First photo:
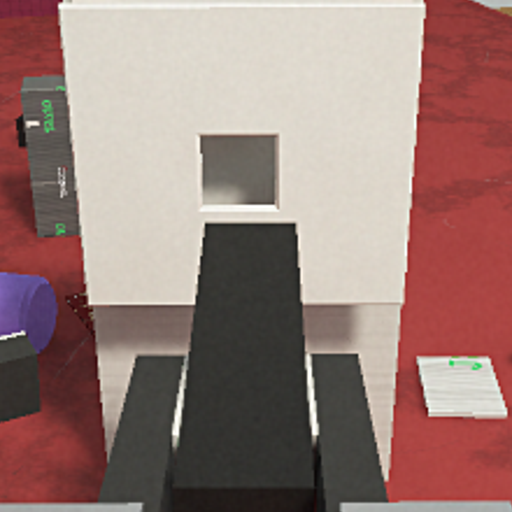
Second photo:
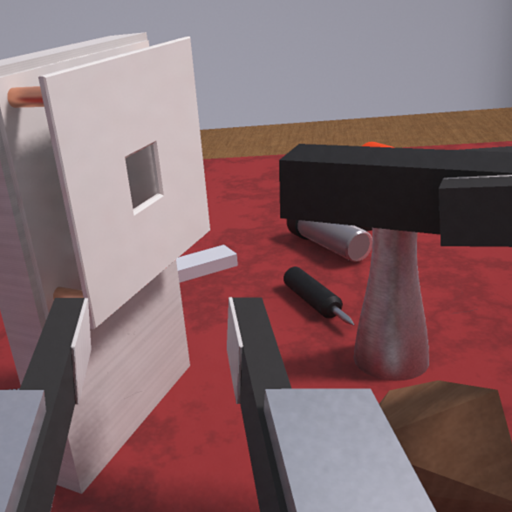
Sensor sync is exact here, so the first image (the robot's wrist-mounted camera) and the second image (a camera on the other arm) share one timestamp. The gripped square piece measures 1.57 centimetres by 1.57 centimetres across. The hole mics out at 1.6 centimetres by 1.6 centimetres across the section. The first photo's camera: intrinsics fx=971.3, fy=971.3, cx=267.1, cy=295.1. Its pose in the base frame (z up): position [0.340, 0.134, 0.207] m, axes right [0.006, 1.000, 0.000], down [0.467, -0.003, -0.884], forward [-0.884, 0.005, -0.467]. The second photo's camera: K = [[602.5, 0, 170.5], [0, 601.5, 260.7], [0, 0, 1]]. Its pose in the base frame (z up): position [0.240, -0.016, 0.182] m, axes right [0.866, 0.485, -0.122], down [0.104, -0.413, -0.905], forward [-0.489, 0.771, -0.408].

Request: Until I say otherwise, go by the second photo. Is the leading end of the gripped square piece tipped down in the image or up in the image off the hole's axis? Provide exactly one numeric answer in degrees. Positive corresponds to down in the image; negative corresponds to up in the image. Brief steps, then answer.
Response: Leading end at [289, 180]
30 mm back along its center line: [408, 188]
If it were straight, that would be at [408, 185]
The difference has a component of 3.8 px down in the image
At about 4.16 px/mm, that's 3.8 / 4.16 = 0.9 mm
Its rear end leans asin(0.9 / 30) = 2° that way, so its leading end points up in the image
Answer: -2

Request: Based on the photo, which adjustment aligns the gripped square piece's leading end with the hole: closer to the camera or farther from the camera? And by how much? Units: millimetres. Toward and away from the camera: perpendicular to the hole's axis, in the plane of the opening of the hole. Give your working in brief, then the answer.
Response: The second photo: leading end at [289, 180], hole at [145, 177]
The first photo: leading end at [251, 263], hole at [238, 173]
Let g be the gap along the axis, d the offset away from the second photo's camera, and s the offset downward in the second photo
s ≈ -0.8 mm
In the second photo it looks 38.4 mm out along the axis: 0.84 g + 0.53 d = 38.4
In the first photo it looks 3.2 mm across the axis (right is positive): 0.97 d - 0.25 s = 3.2
Solving: g = 43.8 mm, d = 3.1 mm
Answer: 3.1 mm closer

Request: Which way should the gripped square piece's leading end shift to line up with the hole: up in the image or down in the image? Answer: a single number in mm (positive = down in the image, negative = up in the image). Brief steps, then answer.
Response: Leading end at [289, 180], hole at [145, 177]
Gap along the axis ≈ 43.5 mm
Pushed straight in, it lands at [151, 174]
Its miss has a component of 2.7 px up in the image
Scale that way ≈ 3.36 px/mm
Offset = 2.7 / 3.36 = 0.8 mm
Answer: +0.8

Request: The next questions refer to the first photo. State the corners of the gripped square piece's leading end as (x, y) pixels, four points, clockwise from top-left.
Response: [204, 222], [296, 222], [295, 301], [207, 301]

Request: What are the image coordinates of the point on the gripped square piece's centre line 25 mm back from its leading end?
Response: [249, 339]

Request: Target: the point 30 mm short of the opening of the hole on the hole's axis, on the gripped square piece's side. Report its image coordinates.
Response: [234, 230]

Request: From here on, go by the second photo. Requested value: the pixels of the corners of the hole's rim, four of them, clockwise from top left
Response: [126, 158], [155, 143], [162, 194], [135, 211]

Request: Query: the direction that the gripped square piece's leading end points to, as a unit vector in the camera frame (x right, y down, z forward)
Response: [-0.87, -0.13, 0.48]

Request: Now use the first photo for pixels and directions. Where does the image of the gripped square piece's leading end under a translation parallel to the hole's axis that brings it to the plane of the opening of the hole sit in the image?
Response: [252, 174]

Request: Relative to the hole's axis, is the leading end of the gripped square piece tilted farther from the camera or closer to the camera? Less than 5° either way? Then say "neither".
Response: neither

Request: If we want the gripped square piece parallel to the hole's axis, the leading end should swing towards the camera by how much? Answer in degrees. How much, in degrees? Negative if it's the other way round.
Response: -2
